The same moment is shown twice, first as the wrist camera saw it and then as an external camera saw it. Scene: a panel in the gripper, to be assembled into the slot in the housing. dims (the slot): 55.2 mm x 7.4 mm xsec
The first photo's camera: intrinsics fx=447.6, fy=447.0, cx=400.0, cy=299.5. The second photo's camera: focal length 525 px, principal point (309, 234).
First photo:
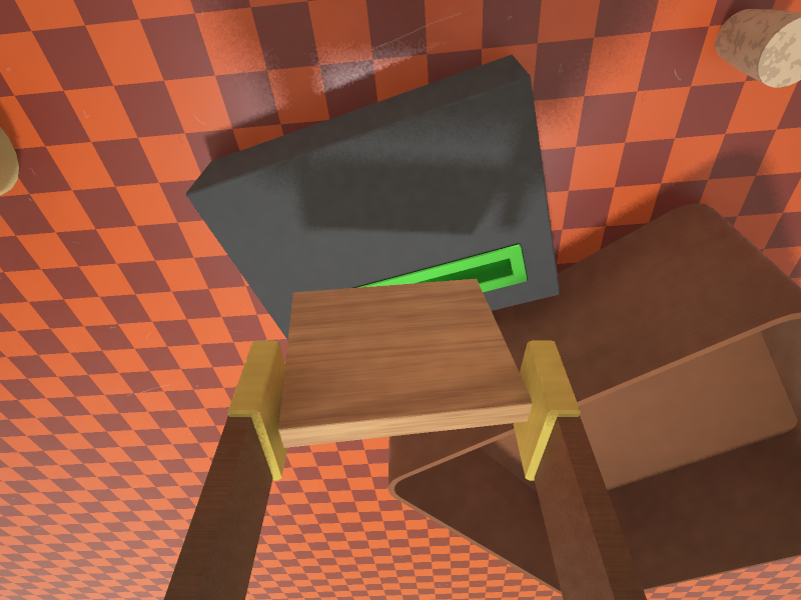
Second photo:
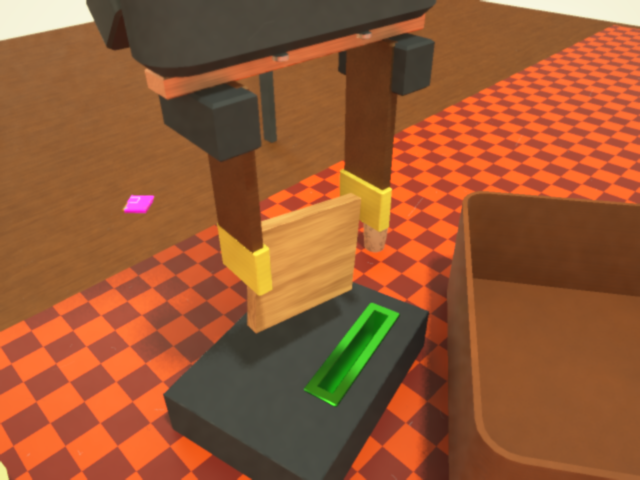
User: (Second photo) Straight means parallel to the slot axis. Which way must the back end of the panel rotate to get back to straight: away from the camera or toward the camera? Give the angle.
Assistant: Toward the camera, 7°

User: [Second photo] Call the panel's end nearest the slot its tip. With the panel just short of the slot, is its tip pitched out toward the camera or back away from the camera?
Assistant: Out toward the camera

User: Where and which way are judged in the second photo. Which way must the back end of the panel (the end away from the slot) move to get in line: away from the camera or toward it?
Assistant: Toward it

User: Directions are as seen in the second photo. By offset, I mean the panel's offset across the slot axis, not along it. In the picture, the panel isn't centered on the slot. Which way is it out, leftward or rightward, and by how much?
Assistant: Leftward, 24.2 mm

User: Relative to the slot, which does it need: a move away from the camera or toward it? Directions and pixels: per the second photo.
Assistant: toward

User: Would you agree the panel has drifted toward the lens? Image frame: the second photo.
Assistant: No

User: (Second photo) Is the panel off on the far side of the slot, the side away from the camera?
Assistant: Yes

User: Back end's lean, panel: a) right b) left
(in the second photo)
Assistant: a

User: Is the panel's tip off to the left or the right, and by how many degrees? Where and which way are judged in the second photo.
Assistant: The left, 4°

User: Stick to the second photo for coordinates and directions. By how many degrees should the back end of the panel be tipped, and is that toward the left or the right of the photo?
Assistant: 4°, toward the left.

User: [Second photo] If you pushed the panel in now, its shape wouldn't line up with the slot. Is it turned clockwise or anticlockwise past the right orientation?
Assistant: It's turned clockwise past it.

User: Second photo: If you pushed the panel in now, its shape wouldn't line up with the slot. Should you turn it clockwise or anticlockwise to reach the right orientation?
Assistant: Turn it anticlockwise.
